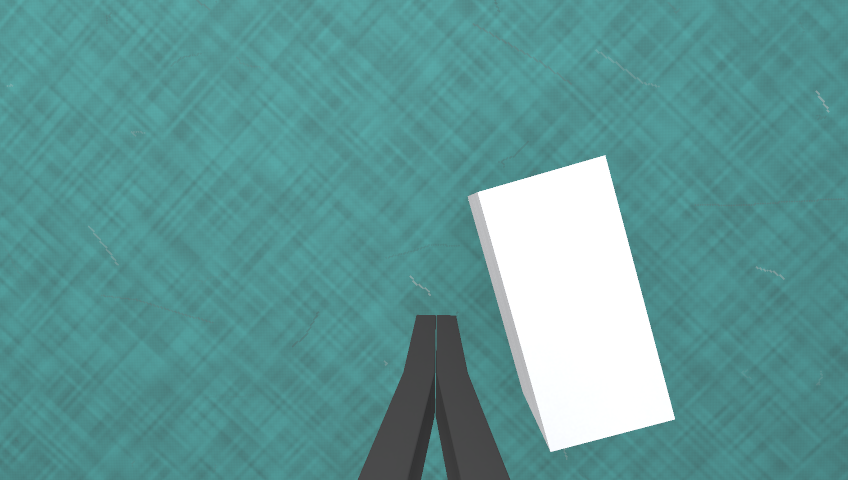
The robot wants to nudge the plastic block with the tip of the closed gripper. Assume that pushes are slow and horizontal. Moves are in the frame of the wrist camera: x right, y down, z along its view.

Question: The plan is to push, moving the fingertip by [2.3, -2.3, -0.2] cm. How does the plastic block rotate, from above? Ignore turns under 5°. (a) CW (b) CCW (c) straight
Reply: a
